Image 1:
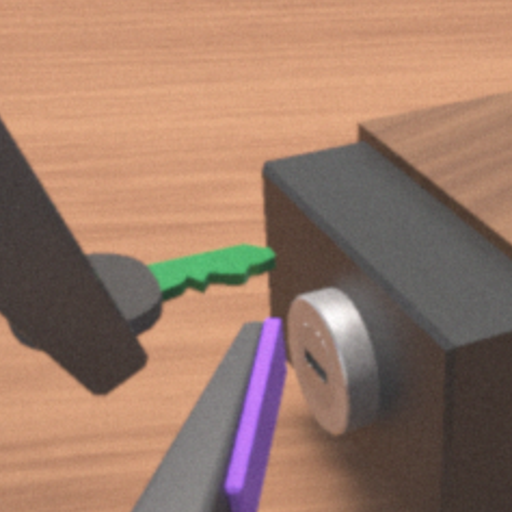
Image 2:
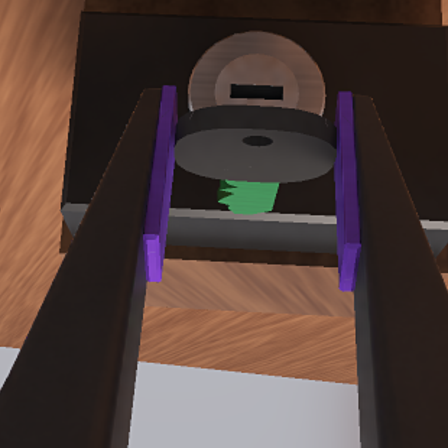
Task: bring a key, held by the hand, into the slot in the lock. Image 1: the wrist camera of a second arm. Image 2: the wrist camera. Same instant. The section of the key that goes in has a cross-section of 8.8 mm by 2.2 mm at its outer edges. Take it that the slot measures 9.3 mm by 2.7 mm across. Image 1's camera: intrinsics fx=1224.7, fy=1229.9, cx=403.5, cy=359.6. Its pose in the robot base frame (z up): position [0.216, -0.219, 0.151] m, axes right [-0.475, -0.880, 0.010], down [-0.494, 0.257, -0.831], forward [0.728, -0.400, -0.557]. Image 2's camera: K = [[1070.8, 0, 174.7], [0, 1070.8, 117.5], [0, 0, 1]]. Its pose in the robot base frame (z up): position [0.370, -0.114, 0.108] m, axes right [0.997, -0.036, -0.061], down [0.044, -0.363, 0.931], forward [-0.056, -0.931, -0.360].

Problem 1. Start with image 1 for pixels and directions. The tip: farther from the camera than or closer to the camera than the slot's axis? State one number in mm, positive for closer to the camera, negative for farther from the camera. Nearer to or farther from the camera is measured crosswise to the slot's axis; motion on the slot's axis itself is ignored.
14.4
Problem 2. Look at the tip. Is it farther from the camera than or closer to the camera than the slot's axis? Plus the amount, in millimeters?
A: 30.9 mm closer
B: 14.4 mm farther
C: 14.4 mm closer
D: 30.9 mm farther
C
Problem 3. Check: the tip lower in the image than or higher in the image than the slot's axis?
higher
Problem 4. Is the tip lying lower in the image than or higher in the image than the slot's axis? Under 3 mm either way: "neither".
higher
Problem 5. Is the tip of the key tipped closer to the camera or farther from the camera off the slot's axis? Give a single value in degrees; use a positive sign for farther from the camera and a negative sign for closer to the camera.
-1
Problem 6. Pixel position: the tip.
(272, 257)
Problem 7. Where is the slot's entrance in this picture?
(316, 366)
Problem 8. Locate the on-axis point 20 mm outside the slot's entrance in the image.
(204, 398)
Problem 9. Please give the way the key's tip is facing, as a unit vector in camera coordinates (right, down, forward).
[0.89, -0.24, 0.38]
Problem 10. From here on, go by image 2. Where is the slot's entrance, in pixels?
(256, 92)
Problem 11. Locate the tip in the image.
(243, 207)
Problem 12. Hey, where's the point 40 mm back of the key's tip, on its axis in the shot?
(259, 119)
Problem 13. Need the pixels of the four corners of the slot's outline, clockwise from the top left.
(230, 83), (283, 86), (282, 100), (229, 98)
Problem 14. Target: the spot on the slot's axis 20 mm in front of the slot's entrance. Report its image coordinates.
(261, 43)
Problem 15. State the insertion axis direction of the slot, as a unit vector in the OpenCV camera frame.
[0.04, 0.36, 0.93]
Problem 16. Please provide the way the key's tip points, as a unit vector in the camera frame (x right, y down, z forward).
[0.01, 0.36, 0.93]
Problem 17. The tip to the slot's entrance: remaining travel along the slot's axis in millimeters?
7.4 mm
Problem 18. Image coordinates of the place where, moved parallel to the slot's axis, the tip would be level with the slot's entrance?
(242, 220)
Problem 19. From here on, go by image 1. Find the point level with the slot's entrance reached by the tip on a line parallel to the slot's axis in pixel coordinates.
(316, 247)
